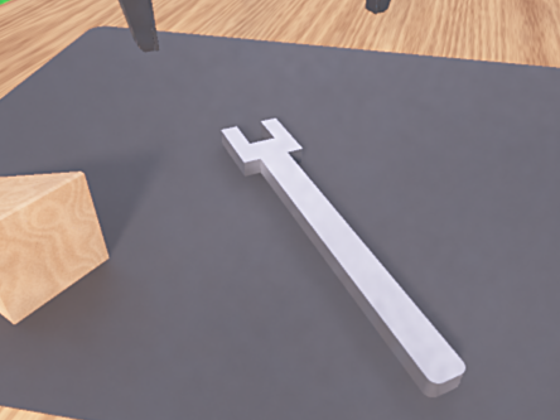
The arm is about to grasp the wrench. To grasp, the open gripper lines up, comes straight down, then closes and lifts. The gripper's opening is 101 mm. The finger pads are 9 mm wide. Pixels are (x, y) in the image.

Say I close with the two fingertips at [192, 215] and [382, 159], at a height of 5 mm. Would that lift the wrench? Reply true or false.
true
